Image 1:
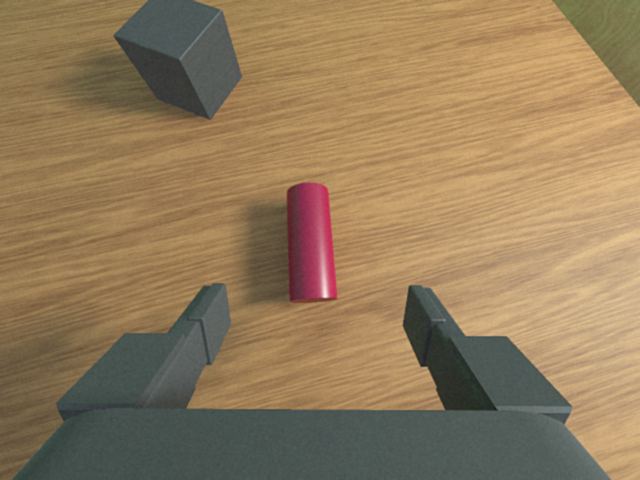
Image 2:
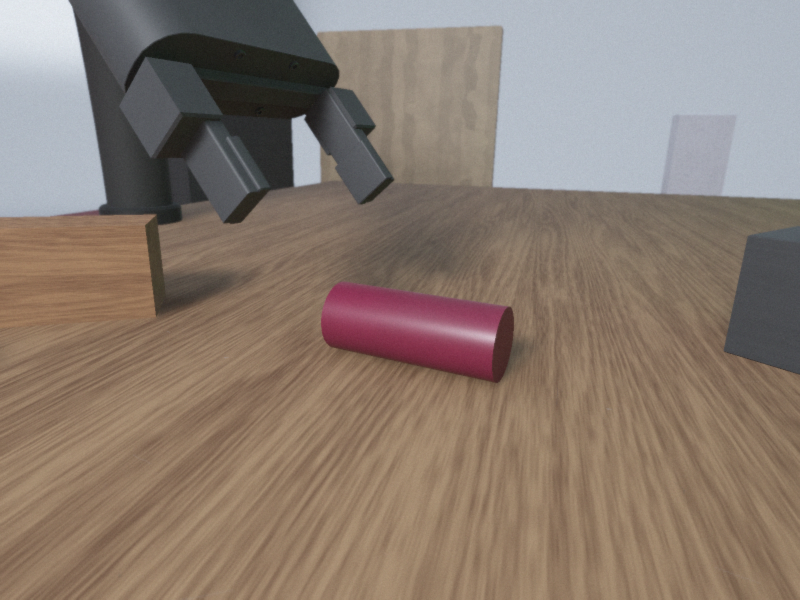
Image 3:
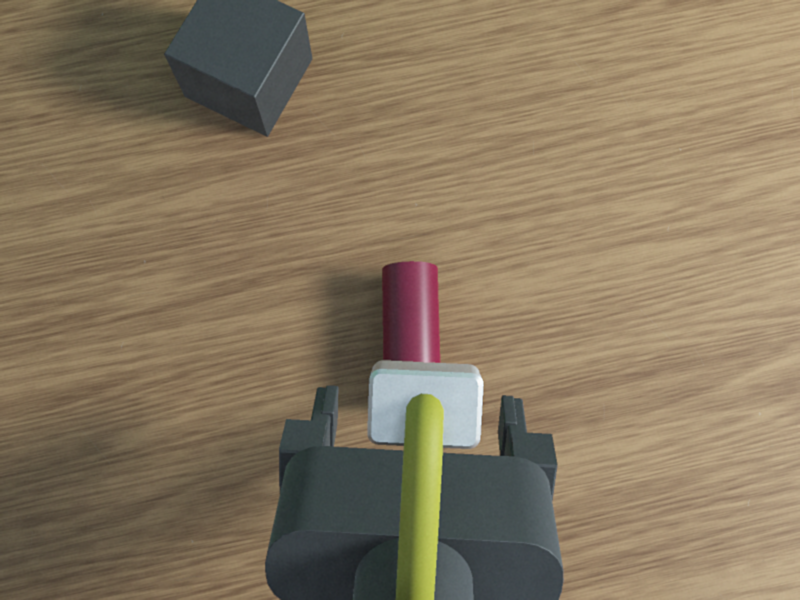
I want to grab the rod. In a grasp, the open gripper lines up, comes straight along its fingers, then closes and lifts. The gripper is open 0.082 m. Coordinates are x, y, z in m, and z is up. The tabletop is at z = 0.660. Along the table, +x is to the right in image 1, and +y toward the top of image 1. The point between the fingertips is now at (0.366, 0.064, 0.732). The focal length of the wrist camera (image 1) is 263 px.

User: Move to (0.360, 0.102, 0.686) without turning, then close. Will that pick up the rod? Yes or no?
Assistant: Yes

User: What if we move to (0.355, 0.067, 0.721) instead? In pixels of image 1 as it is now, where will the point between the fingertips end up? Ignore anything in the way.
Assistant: (296, 301)

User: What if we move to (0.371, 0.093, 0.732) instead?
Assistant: (326, 246)

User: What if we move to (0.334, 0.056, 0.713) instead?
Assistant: (255, 323)

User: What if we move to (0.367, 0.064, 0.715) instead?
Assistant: (319, 307)

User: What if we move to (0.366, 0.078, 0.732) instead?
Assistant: (317, 276)

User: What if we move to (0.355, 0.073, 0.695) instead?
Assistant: (300, 294)

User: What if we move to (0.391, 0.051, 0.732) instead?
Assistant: (372, 336)
